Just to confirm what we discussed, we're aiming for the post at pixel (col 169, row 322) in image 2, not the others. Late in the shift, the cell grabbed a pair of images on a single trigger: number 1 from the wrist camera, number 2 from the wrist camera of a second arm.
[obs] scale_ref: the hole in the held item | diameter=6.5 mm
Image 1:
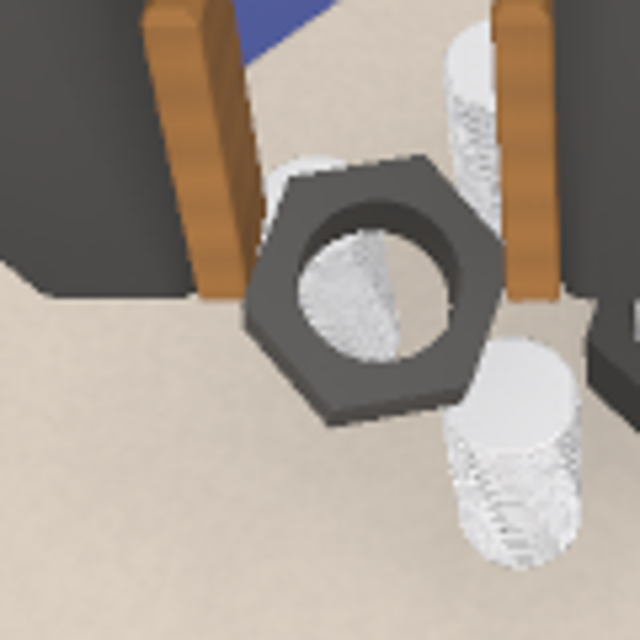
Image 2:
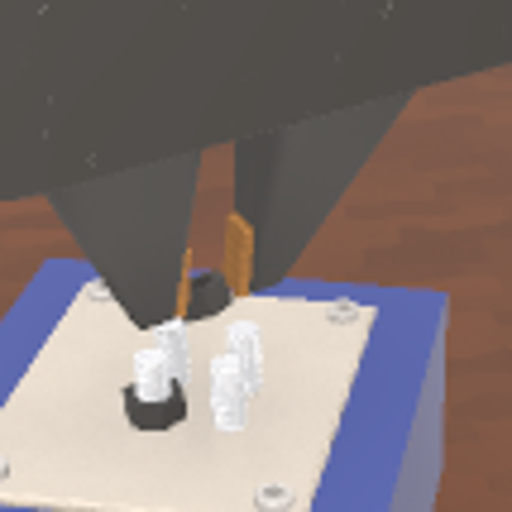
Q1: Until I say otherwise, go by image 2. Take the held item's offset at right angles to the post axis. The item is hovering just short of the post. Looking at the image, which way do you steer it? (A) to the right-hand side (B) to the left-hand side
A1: B

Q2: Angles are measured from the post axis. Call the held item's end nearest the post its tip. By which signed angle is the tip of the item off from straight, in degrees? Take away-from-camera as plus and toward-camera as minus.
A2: -11.4°

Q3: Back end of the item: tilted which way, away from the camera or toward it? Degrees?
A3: Away from the camera, 11.4°

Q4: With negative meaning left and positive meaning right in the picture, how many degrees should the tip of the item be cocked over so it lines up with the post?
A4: -17.6°

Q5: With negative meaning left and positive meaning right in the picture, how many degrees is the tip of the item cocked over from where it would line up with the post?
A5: 17.6°

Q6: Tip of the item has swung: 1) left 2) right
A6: 2
